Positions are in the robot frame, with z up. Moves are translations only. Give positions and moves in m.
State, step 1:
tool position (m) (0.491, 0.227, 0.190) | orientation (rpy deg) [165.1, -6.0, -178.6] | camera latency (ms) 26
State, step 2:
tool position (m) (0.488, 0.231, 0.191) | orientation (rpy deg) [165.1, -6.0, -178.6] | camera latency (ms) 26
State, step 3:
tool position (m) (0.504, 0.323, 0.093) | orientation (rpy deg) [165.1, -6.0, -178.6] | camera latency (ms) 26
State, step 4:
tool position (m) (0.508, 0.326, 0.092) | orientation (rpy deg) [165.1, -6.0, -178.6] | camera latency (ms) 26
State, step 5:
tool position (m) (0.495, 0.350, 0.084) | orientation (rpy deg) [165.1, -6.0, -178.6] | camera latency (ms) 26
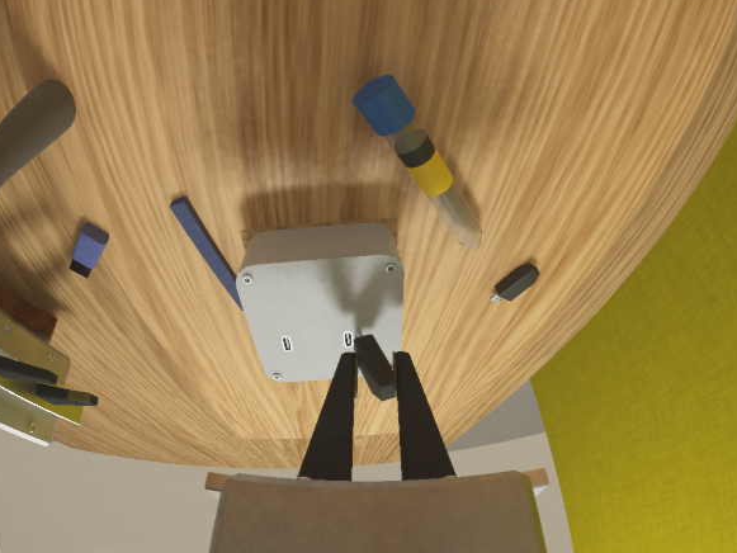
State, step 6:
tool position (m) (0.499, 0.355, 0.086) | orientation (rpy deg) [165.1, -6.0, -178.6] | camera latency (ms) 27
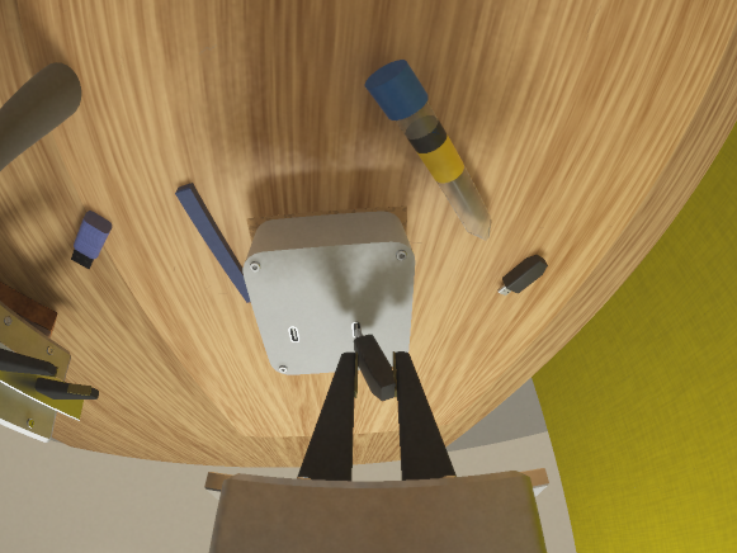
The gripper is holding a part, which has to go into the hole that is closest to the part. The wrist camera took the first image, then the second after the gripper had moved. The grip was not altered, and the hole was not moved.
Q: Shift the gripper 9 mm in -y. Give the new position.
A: (0.499, 0.346, 0.086)
